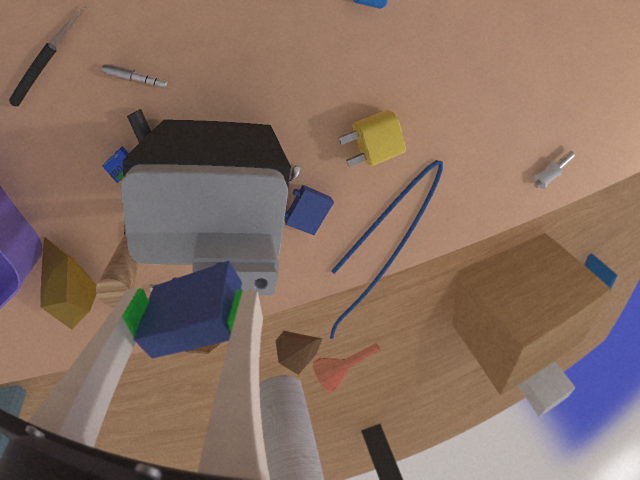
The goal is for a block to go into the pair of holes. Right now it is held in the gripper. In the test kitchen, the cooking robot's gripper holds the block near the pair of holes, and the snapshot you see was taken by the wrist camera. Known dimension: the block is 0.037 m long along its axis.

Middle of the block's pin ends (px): (198, 274)
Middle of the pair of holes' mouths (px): (236, 284)
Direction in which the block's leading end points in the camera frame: [-0.12, -0.55, 0.83]
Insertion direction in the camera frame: [-0.24, -0.54, 0.81]
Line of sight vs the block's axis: 41 degrees
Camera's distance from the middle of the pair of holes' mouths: 14.9 cm
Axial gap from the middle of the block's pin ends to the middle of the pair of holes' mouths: 2.5 mm
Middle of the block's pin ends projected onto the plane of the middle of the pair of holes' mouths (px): (199, 270)
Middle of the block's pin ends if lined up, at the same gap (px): (236, 287)
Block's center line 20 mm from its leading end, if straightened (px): (196, 306)
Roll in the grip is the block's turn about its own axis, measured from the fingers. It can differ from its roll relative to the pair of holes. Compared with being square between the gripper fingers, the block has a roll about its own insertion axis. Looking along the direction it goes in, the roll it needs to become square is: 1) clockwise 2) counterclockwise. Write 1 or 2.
1
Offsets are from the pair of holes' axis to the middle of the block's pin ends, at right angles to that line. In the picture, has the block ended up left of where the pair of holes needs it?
Yes
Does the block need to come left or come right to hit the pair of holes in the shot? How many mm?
Right, 16.8 mm
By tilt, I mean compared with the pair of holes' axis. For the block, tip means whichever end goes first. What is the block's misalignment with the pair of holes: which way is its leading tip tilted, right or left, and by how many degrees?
Right, 7 degrees
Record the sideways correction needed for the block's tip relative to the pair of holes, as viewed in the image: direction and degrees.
Left, 7°
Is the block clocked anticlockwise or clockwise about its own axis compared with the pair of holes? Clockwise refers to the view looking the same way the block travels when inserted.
Anticlockwise
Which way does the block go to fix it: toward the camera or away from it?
Away from the camera, 6.8 mm.
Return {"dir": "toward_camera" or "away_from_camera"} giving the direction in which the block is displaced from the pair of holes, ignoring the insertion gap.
{"dir": "toward_camera"}
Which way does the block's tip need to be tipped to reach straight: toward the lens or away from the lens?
Away from the lens, by 2°.
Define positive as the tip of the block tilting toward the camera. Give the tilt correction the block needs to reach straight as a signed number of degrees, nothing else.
-2
